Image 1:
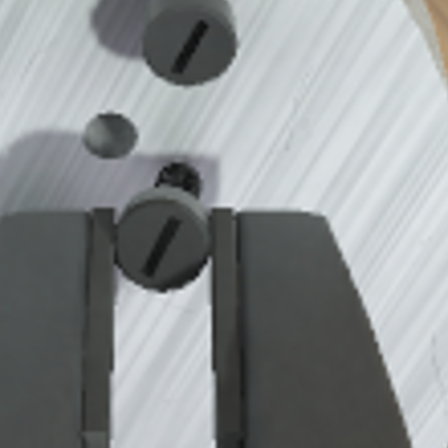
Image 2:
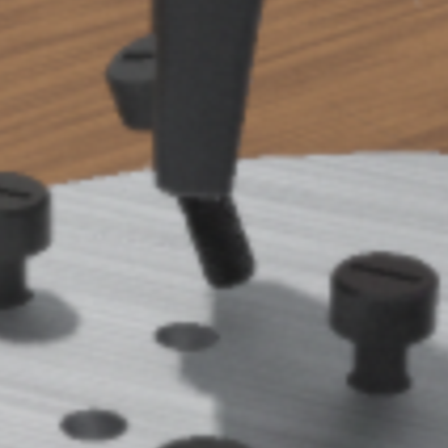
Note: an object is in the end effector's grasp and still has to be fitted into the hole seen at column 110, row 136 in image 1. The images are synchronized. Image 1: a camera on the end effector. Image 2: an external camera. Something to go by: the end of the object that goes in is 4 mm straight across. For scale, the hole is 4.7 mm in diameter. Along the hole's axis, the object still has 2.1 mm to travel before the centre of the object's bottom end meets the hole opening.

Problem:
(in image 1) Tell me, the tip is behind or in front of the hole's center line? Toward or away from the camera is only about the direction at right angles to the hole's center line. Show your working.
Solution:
Image 1: tip at (179, 183), hole at (110, 136)
Image 2: tip at (231, 275), hole at (186, 336)
Let g be the gap along the axis, d the offset away from image 1's camera, and s the offset to the right in image 1
s ≈ 5.9 mm
In image 1 it looks 3.9 mm out along the axis: 0.53 g + 0.85 d - 0.03 s = 3.9
In image 2 it looks 4.6 mm out along the axis: 0.89 g + 0.01 d + 0.45 s = 4.6
Solving: g = 2.1 mm, d = 3.5 mm
So: Behind
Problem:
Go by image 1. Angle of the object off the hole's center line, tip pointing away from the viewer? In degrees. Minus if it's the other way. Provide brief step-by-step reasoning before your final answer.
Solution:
If it were straight, the object would be seen about 34° from end-on
It's seen about 16° from end-on
Its tail end leans 34 - 16 = 18° toward the viewer, so its tip points away from the viewer
So: 18
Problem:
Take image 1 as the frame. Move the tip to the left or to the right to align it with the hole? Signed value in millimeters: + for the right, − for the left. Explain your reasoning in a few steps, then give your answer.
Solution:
Tip at (179, 183), hole at (110, 136)
Gap along the axis ≈ 2.1 mm
Pushed straight in, it lands at (178, 169)
Its miss has a component of 68.3 px to the right
Scale that way ≈ 11.61 px/mm
Offset = 68.3 / 11.61 = 5.9 mm
So: -5.9
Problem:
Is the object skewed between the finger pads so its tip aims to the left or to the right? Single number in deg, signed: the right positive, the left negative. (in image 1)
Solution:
5
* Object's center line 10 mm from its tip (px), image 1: (169, 215)
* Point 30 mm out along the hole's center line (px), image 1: (105, 354)
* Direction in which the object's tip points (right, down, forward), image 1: [0.08, -0.21, 0.97]
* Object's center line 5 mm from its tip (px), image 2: (212, 218)
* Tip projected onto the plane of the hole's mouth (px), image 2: (231, 300)
